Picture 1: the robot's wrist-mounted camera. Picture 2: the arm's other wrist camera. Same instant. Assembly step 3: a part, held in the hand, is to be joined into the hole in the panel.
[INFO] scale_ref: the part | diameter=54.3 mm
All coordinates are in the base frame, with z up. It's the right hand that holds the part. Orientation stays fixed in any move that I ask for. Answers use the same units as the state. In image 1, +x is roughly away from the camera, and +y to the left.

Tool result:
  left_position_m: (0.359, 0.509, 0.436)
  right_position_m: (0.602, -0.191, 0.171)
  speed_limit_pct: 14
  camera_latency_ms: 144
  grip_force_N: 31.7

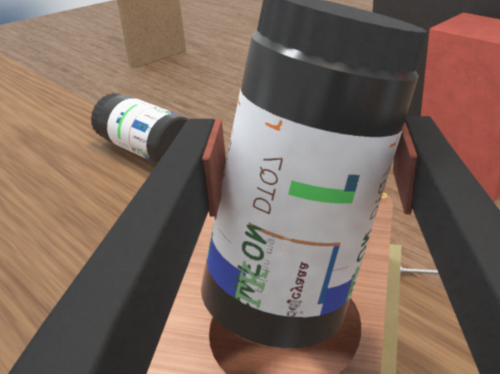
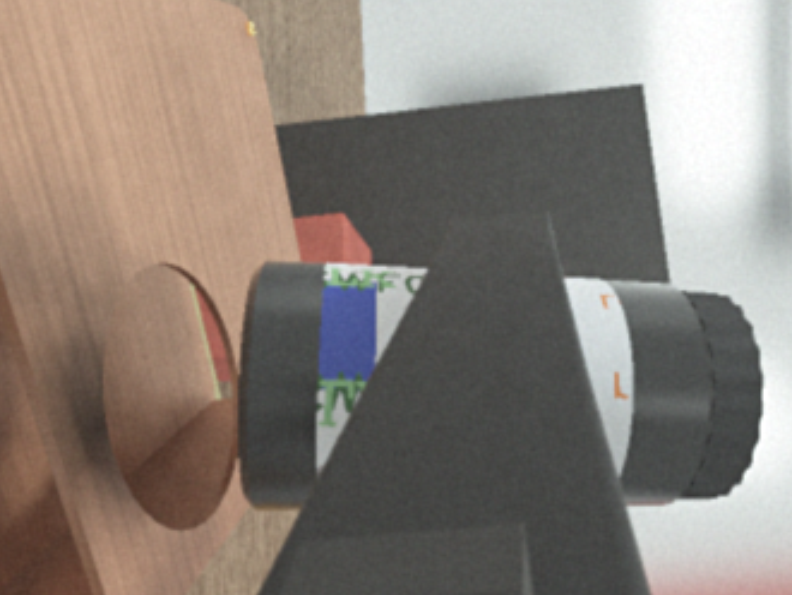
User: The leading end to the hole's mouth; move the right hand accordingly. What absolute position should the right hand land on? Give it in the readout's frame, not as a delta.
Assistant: (0.607, -0.195, 0.152)
